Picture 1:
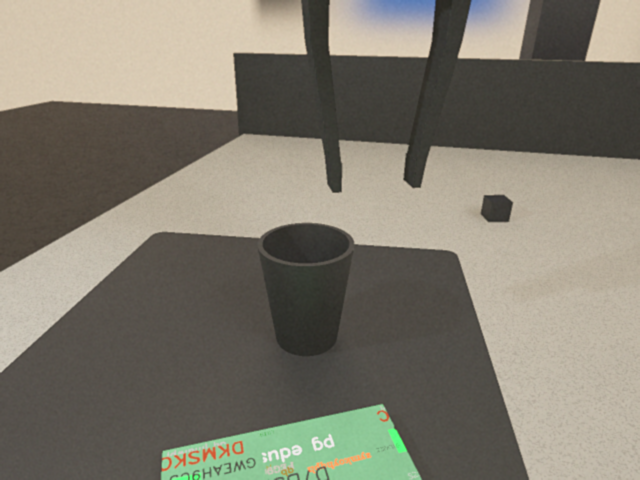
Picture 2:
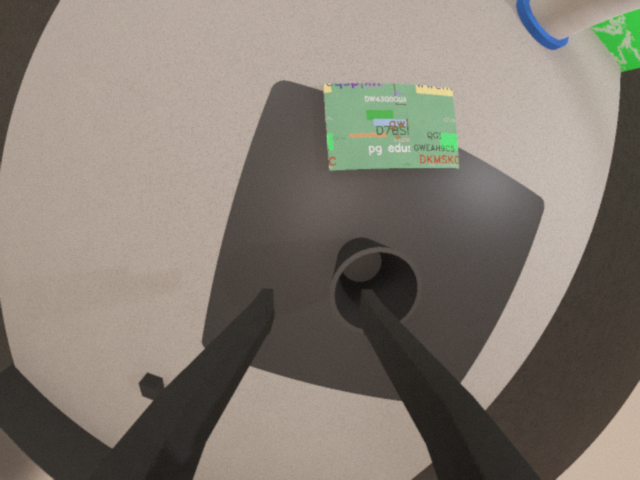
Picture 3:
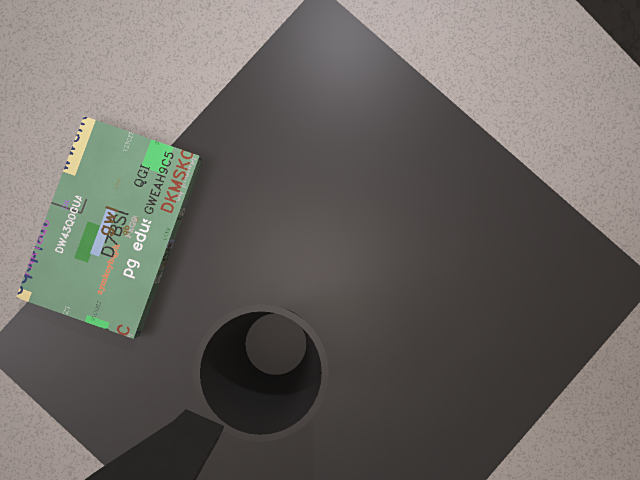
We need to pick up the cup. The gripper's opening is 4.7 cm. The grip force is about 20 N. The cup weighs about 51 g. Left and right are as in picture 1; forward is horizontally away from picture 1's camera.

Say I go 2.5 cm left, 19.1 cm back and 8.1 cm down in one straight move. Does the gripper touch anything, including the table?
No
